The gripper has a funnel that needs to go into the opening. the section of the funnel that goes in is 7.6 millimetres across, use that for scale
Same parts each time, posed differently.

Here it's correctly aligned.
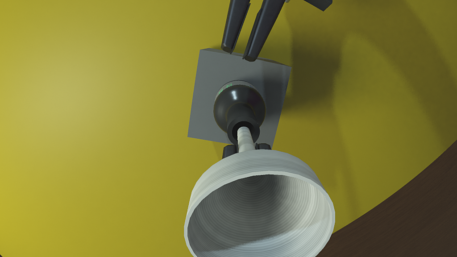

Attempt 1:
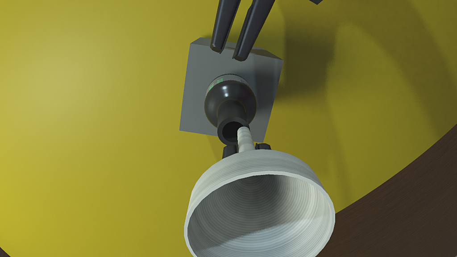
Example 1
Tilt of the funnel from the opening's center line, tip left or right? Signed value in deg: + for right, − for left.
1

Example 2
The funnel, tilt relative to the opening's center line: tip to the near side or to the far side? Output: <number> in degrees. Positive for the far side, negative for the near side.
5
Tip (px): (243, 132)
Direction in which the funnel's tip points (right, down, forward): [0.01, -0.34, 0.94]

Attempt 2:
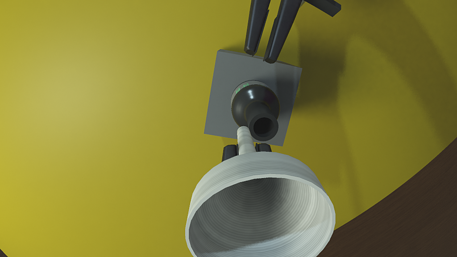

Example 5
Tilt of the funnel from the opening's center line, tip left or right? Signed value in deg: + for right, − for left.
0

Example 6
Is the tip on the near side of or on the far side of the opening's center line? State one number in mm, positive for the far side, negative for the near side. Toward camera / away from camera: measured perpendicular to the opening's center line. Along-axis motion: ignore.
-5.3

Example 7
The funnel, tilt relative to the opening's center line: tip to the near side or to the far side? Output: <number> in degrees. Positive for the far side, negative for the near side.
-1
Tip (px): (243, 132)
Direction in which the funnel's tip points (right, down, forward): [0.00, -0.35, 0.94]

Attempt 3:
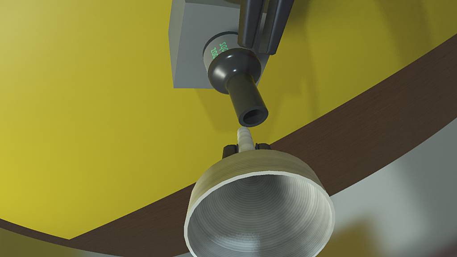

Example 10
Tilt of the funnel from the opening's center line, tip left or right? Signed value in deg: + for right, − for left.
2

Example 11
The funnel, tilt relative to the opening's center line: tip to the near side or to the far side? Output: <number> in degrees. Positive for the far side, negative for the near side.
34
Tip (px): (243, 132)
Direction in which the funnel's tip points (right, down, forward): [0.01, -0.34, 0.94]

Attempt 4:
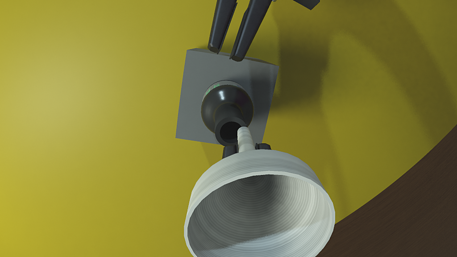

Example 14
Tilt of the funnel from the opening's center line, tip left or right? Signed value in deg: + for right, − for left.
3

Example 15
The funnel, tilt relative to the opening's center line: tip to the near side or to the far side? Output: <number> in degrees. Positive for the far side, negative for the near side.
1
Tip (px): (243, 132)
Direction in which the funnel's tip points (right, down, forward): [0.01, -0.34, 0.94]

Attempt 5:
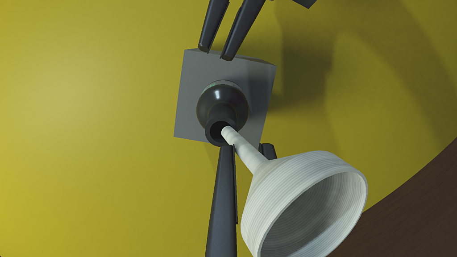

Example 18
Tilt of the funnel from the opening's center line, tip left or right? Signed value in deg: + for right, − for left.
-20

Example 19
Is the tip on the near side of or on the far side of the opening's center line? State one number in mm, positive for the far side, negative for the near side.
-0.5

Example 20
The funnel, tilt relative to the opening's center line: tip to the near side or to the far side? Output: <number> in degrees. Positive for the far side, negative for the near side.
-2
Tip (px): (227, 132)
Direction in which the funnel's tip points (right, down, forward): [-0.34, -0.35, 0.87]

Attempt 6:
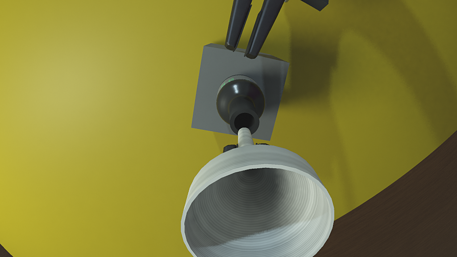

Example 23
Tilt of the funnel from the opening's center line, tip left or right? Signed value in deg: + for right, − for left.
0

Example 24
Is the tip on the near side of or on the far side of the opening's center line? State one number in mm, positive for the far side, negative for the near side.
0.4

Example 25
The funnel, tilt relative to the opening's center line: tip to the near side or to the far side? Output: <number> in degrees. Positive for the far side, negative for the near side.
3
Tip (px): (244, 133)
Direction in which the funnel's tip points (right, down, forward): [0.02, -0.31, 0.95]

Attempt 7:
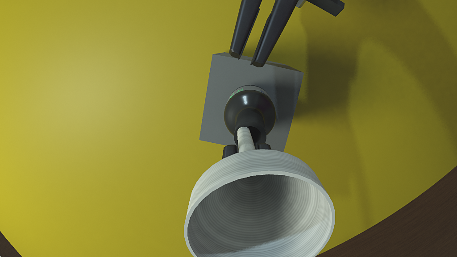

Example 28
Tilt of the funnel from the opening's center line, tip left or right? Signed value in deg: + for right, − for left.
-5

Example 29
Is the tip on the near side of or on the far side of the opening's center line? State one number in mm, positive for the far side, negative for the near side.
-2.5

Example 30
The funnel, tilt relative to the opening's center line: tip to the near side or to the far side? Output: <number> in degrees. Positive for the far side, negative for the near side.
-1
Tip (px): (243, 132)
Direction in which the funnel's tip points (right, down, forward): [0.01, -0.34, 0.94]
